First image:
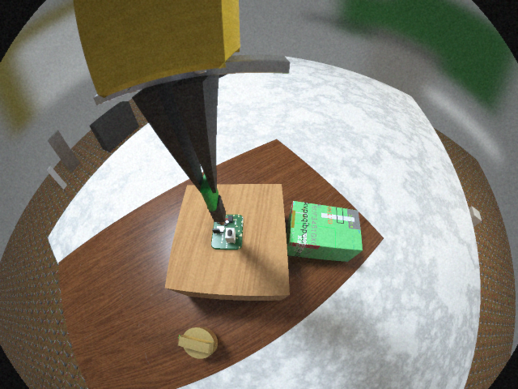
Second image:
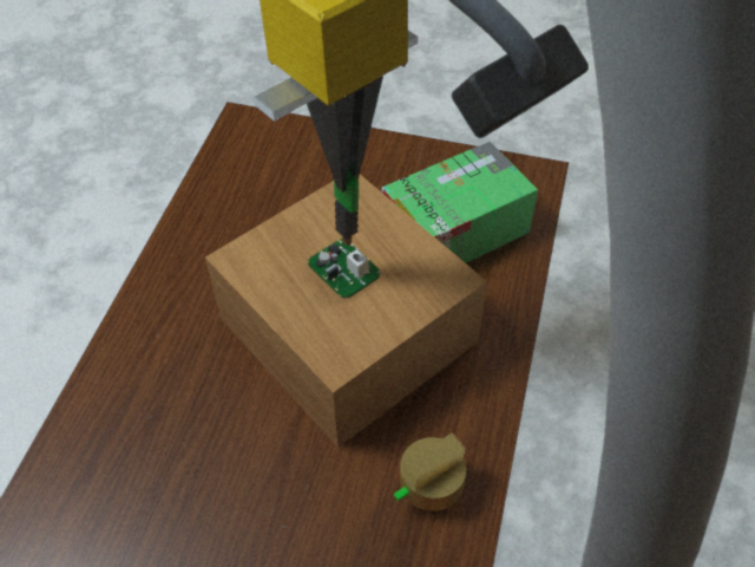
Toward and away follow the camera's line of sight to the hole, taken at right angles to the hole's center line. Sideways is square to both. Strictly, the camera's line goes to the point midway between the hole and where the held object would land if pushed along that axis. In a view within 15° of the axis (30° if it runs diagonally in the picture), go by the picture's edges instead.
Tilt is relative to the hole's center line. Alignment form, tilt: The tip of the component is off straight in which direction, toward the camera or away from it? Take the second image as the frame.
The tip is off straight by 2.3° away from the camera.

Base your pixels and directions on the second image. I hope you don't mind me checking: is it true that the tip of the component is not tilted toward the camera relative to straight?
Yes

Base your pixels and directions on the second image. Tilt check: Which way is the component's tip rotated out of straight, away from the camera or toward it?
The tip is rotated 2.3° away from the camera.

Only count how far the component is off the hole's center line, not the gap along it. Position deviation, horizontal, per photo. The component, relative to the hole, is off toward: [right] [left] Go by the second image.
Left

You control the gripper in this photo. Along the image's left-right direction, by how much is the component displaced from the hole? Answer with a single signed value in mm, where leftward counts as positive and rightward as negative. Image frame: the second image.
+7 mm

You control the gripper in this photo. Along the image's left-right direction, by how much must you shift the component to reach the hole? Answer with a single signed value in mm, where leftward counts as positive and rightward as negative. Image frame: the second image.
-7 mm
